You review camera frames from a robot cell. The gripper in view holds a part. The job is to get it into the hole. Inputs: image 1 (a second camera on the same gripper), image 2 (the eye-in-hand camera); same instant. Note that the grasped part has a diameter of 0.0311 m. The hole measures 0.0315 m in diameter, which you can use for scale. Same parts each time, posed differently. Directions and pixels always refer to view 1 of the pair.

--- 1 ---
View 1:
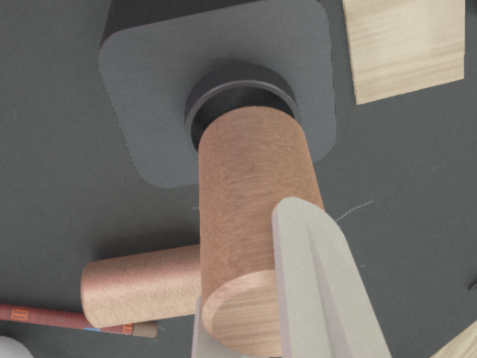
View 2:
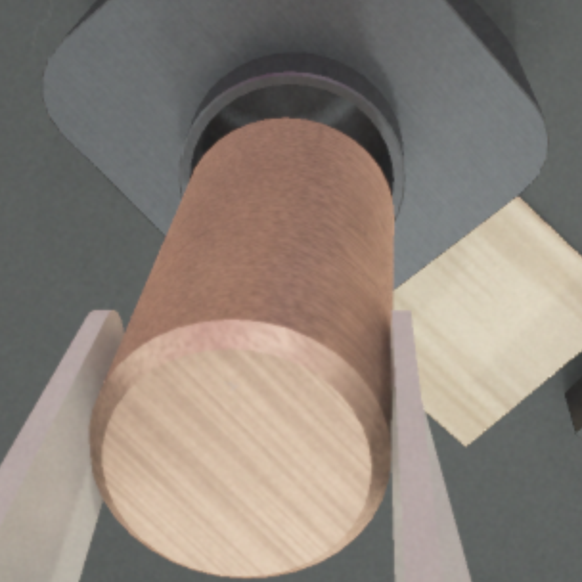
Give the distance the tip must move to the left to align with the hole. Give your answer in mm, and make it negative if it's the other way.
+2

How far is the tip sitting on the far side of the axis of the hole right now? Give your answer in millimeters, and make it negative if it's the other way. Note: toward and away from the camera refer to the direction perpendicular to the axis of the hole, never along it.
+1
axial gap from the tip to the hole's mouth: 6 mm

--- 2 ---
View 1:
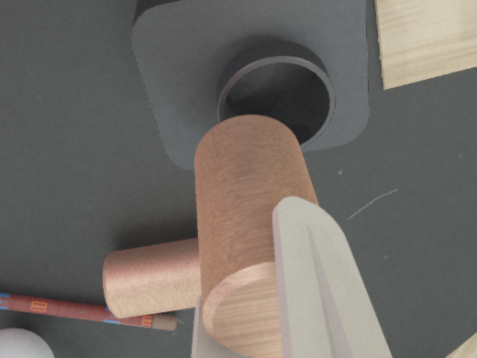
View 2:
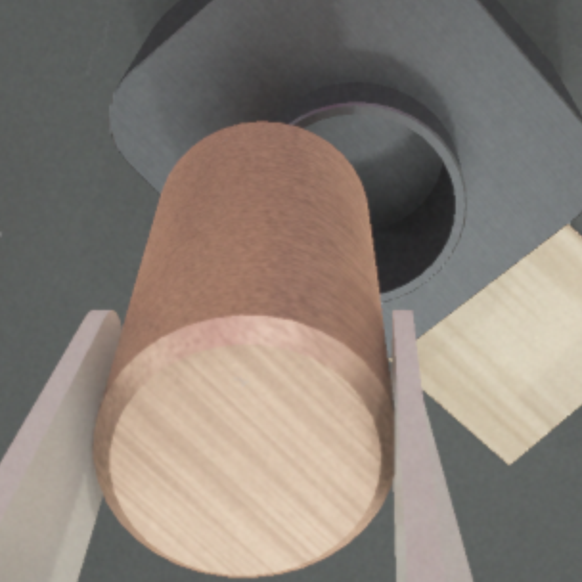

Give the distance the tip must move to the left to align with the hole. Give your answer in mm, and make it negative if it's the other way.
-11

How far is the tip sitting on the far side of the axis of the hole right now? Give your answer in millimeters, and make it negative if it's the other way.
+9
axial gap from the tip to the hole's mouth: 8 mm

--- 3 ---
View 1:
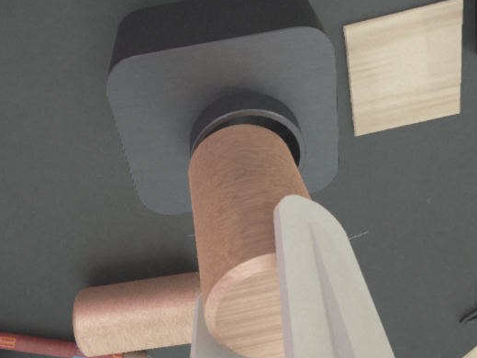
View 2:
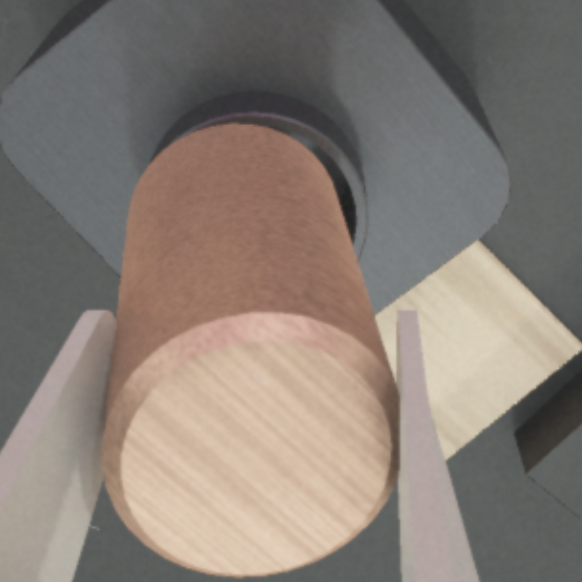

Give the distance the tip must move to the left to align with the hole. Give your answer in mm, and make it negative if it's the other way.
-3

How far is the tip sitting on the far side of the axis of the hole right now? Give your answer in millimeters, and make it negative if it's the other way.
+1
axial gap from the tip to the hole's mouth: 1 mm
